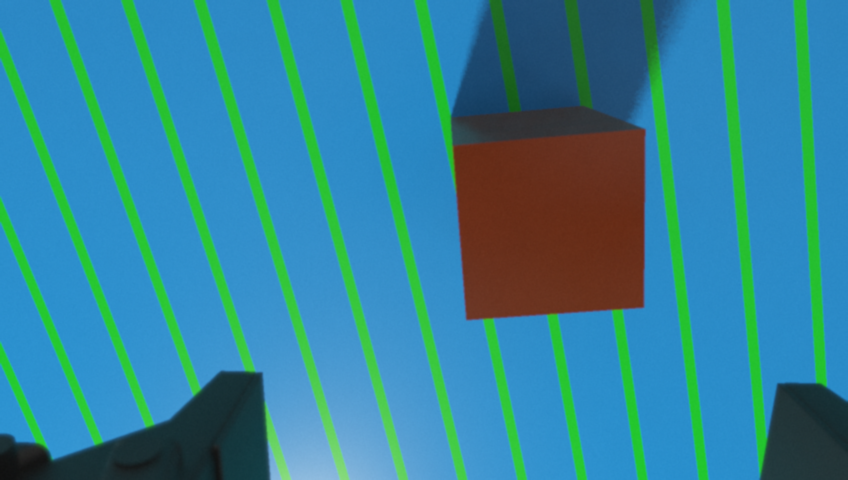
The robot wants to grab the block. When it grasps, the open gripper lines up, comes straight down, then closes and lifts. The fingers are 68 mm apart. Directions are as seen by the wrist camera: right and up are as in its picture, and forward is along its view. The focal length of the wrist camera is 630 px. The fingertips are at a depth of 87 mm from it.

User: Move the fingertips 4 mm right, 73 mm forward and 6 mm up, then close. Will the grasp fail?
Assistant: Yes

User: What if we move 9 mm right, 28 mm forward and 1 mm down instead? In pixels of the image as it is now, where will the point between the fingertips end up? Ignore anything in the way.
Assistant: [540, 404]

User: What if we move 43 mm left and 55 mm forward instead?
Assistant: [289, 368]
